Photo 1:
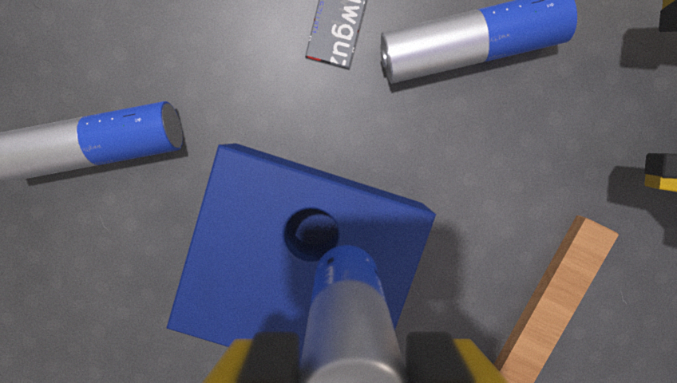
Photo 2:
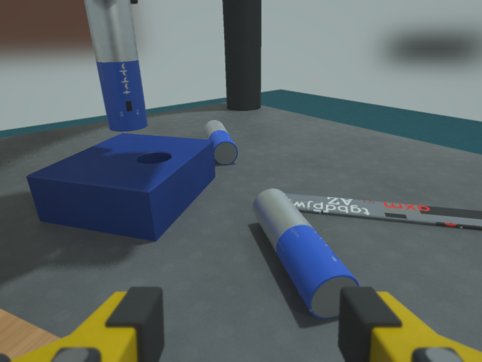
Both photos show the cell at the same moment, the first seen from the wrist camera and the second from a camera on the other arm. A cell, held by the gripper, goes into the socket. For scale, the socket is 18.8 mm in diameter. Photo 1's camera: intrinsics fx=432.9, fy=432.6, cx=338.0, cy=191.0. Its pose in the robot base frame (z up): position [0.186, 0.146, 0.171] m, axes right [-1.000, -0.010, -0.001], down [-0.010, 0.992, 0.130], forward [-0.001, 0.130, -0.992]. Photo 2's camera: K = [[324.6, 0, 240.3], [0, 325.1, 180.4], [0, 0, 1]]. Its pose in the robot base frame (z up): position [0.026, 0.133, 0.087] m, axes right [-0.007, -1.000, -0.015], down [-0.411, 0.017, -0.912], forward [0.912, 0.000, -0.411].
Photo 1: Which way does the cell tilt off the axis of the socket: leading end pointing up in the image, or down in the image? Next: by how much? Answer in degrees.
0°

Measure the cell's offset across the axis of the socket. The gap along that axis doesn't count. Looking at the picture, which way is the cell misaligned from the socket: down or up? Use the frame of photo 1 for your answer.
Down
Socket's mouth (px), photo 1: (311, 235)
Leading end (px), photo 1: (346, 274)
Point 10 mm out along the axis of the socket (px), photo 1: (309, 242)
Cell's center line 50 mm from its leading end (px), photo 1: (351, 364)
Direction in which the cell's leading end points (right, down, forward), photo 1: [0.00, -0.14, 0.99]
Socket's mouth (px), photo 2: (154, 157)
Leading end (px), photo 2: (128, 127)
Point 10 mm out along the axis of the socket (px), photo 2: (151, 139)
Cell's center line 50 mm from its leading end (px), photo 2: (109, 12)
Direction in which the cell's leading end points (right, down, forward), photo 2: [0.02, 0.91, 0.41]
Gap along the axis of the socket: 20 mm
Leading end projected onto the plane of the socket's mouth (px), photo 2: (134, 165)
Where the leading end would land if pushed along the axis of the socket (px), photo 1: (345, 256)

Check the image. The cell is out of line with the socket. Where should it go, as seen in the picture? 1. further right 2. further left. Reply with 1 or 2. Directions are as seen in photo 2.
1

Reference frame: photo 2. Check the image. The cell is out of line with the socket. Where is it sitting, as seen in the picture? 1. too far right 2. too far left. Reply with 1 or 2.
2

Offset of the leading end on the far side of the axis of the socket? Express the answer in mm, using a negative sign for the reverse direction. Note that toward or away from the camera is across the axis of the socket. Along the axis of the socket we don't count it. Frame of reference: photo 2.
-9

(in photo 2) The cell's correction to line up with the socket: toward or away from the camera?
Away
